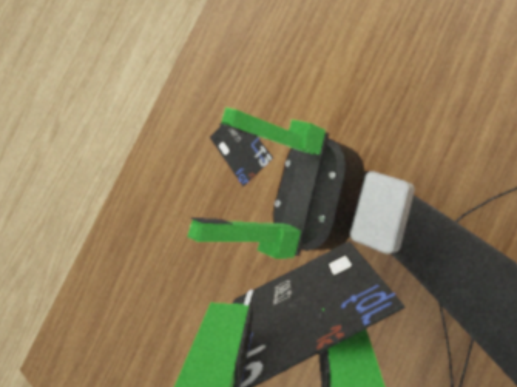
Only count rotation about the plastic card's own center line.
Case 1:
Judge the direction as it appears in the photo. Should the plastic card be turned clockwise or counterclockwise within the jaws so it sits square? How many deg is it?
clockwise, 28°
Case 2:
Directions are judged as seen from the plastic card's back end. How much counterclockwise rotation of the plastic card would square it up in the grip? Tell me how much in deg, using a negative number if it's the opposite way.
-28
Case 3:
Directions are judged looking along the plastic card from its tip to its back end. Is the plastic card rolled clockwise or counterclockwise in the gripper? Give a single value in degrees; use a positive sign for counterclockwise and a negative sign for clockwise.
-28
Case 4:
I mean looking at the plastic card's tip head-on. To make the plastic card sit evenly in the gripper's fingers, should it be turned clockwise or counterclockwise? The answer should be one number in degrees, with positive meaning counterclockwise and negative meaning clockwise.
28
